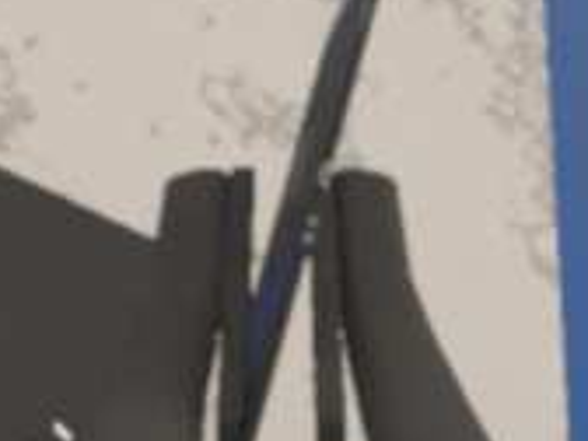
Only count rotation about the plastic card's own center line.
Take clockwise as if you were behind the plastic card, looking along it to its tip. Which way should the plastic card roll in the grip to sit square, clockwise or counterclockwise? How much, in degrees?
15.9 deg counterclockwise
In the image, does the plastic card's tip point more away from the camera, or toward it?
Away
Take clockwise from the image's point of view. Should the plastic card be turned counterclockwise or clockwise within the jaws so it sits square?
Counterclockwise
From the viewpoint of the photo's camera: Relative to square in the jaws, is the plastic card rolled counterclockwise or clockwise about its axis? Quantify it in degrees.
15.9 deg clockwise
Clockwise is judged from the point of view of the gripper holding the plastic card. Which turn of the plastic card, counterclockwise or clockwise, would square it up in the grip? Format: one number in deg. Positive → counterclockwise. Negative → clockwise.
15.9
